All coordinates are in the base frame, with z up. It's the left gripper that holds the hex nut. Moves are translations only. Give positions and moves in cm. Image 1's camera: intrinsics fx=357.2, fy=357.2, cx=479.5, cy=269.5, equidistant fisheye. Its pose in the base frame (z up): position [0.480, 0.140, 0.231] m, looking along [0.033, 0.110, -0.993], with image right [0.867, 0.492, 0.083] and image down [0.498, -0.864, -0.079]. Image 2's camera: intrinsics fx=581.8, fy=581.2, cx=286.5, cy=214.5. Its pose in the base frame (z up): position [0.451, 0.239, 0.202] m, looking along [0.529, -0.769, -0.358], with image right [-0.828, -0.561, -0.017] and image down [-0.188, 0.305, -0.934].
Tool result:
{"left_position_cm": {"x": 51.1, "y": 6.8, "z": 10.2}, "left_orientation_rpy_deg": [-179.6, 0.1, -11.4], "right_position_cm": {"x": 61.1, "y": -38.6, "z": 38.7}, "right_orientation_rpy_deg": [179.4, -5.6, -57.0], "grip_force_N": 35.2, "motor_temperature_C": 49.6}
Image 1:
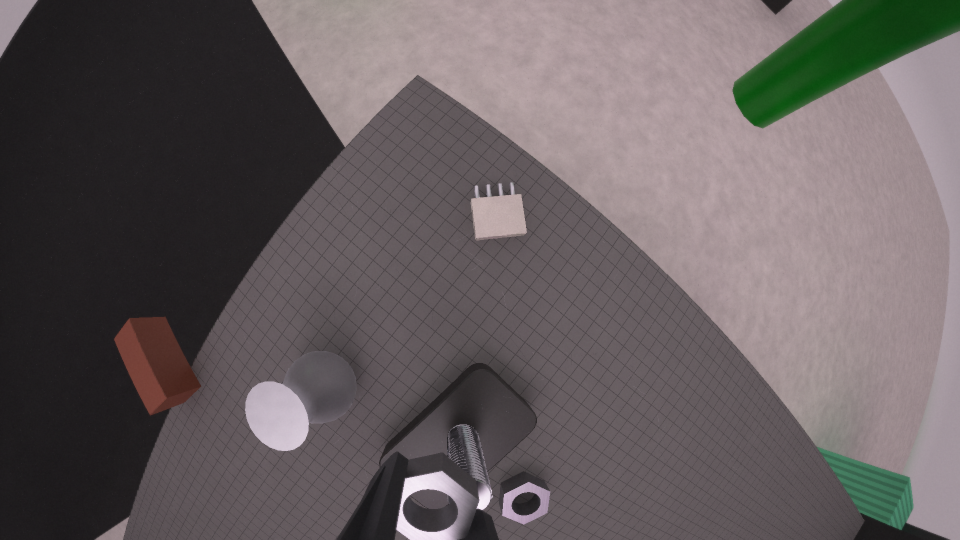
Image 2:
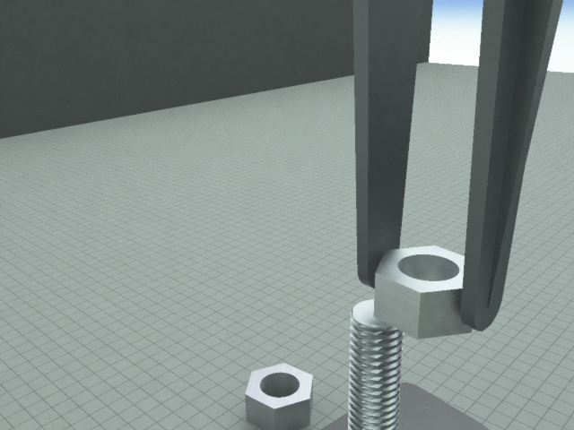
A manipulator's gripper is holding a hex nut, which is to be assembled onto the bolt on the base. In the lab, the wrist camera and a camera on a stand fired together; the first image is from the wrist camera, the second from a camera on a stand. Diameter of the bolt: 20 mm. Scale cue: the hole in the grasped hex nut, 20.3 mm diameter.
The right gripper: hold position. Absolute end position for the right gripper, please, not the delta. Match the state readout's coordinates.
{"x": 61.1, "y": -38.6, "z": 38.7}
